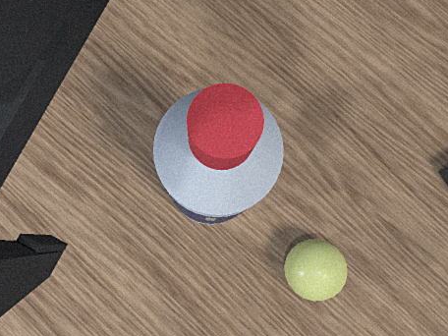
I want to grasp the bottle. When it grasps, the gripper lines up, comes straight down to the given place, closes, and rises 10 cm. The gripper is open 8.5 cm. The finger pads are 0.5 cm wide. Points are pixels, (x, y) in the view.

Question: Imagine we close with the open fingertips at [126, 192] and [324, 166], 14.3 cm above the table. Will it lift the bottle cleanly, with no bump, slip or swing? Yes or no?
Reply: No
